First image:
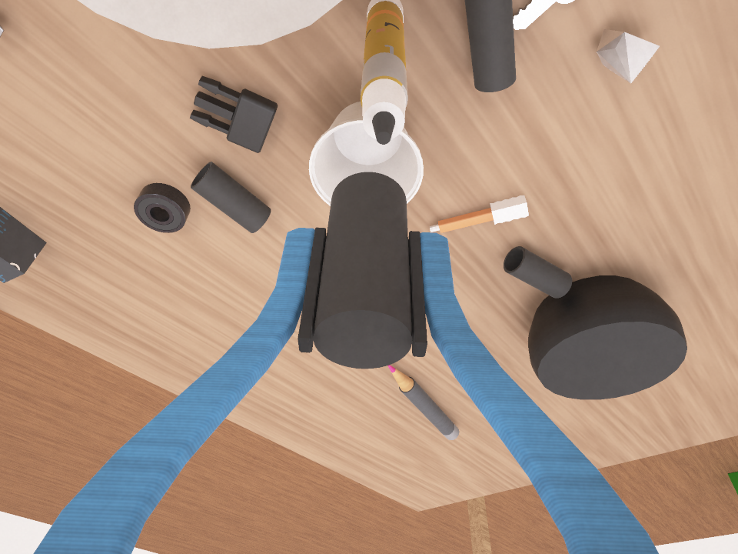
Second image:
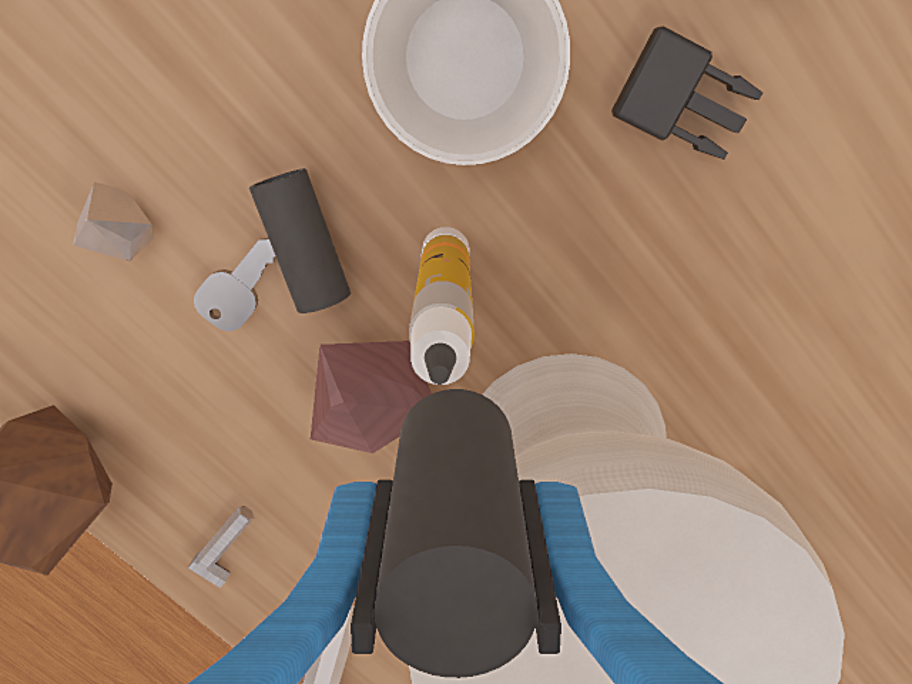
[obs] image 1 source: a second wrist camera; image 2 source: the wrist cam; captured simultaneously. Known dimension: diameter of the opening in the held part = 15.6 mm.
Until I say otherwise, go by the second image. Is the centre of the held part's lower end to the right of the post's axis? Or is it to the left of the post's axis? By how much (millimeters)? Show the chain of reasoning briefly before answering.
Leading end at x=455, y=439, post at x=439, y=375
Gap along the axis ≈ 29.0 mm
Pushed straight on, it lands at x=455, y=370
Its miss has a component of 16.4 px to the right
Scale that way ≈ 4.94 px/mm
Offset = 16.4 / 4.94 = 3.3 mm
Answer: right, 3.3 mm
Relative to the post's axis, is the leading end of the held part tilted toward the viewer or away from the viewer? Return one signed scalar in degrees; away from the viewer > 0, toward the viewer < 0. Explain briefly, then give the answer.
Leading end at x=455, y=439
30 mm back along its center line: x=455, y=550
If it were straight, that would be at x=456, y=550
The difference has a component of 0.9 px toward the viewer
At about 6.49 px/mm, that's 0.9 / 6.49 = 0.1 mm
Its back end leans asin(0.1 / 30) = 0° that way
Answer: 0
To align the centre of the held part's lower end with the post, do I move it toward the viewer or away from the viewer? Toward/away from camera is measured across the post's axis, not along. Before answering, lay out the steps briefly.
The second image: leading end at x=455, y=439, post at x=439, y=375
The first image: leading end at x=368, y=202, post at x=383, y=138
Let g be the gap along the axis, d the offset away from the second image's camera, and s the offset to the right in the second image
s ≈ 3.3 mm
In the second image it looks 10.5 mm out along the axis: 0.4 g + 0.92 d - 0.03 s = 10.5
In the first image it looks 15.4 mm out along the axis: 0.5 g - 0.86 d - 0.05 s = 15.4
Solving: g = 29.1 mm, d = -1.2 mm
Answer: away
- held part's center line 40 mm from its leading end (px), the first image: x=363, y=333
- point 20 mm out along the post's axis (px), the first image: x=382, y=178
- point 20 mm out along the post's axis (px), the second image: x=437, y=420
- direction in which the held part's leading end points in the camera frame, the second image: [0.00, -0.35, 0.94]
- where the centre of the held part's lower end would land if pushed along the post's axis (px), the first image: x=371, y=140
